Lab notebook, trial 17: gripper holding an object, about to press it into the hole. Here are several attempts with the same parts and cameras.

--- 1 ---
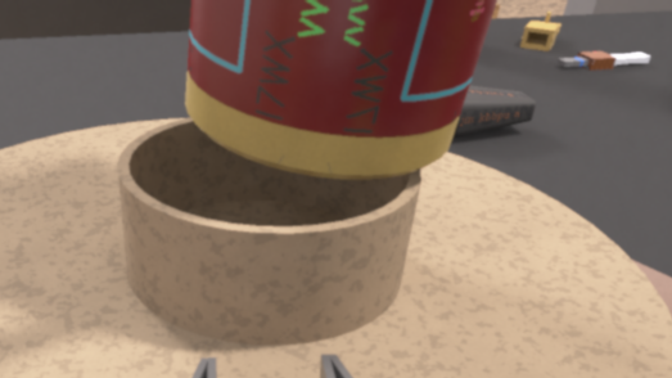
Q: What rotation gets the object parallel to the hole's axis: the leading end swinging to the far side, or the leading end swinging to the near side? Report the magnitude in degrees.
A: 2 degrees to the near side
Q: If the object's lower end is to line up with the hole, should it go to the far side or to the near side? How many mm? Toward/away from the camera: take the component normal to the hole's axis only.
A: 12.1 mm to the near side
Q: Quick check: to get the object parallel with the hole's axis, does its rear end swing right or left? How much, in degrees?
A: 5 degrees left
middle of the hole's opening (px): (268, 161)

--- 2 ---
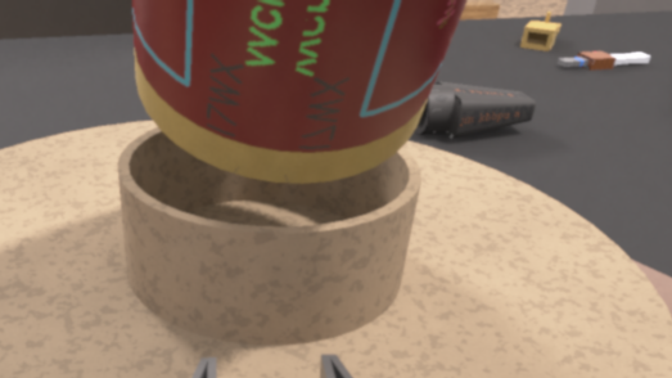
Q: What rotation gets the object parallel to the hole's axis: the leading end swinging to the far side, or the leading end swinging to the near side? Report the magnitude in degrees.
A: 21 degrees to the near side
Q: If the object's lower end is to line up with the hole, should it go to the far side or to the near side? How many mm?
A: 3.9 mm to the near side
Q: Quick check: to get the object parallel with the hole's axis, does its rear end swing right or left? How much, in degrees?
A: 5 degrees left
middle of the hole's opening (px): (268, 161)

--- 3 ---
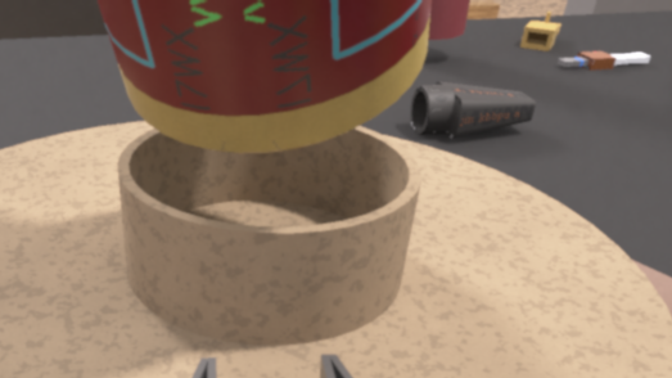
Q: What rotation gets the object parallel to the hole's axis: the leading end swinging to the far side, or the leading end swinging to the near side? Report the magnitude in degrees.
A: 18 degrees to the near side
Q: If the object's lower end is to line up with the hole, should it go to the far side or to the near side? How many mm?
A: 0.1 mm to the near side
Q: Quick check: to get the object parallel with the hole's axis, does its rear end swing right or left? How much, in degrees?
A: 9 degrees right
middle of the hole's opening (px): (268, 161)

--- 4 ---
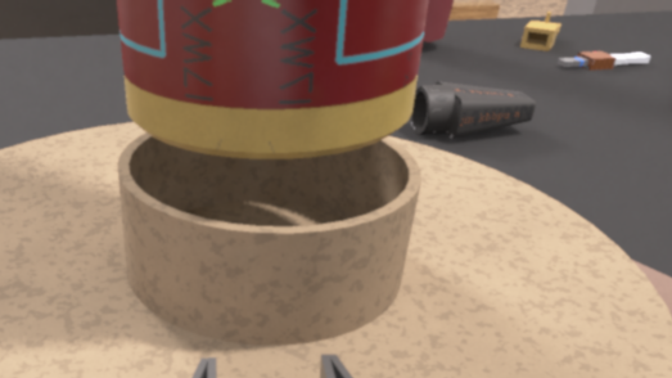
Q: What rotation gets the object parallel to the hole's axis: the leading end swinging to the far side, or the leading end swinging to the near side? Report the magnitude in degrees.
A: 1 degree to the far side
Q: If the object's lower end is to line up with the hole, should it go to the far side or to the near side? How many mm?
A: 3.1 mm to the near side
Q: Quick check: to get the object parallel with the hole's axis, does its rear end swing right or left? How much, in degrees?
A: 2 degrees right
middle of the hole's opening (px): (268, 161)

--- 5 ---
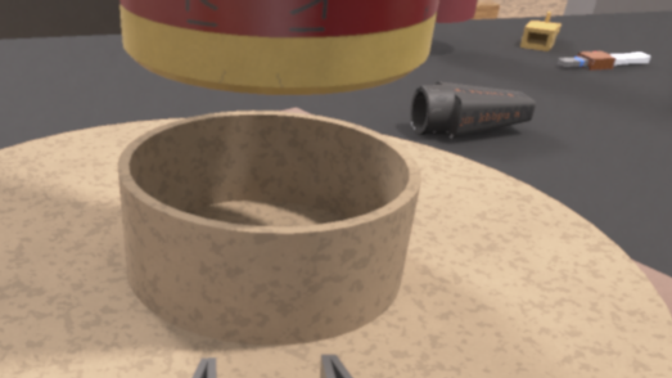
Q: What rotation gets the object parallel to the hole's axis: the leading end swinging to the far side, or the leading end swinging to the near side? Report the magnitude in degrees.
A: 0 degrees
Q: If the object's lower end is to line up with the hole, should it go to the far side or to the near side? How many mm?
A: 0.3 mm to the near side
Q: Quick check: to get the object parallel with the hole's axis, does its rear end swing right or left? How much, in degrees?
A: 0 degrees
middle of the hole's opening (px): (268, 161)
